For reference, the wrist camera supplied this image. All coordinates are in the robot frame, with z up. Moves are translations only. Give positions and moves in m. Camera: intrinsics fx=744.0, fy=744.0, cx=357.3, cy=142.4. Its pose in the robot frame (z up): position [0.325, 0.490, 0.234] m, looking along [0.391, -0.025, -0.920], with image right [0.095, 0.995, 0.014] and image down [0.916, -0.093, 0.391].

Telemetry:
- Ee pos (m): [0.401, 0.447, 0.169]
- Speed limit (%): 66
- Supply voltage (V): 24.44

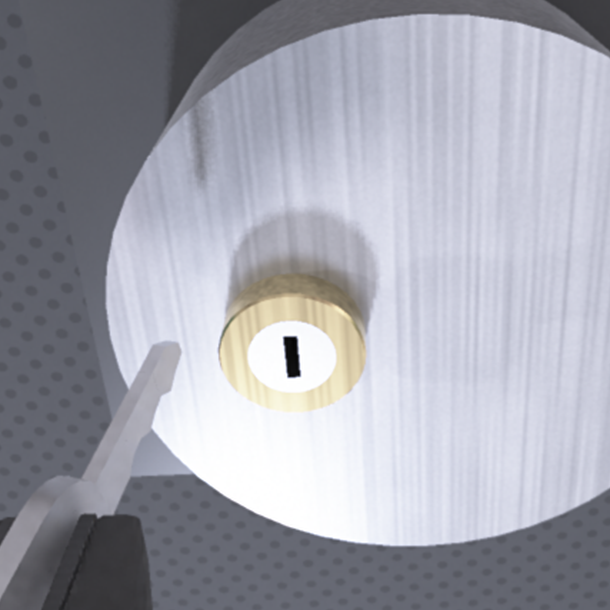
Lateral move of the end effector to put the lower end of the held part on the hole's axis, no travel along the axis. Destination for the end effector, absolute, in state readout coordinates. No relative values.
[0.409, 0.464, 0.169]
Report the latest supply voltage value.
24.44 V
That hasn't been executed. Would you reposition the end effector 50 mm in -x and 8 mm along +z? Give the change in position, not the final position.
[-0.050, 0.000, 0.008]
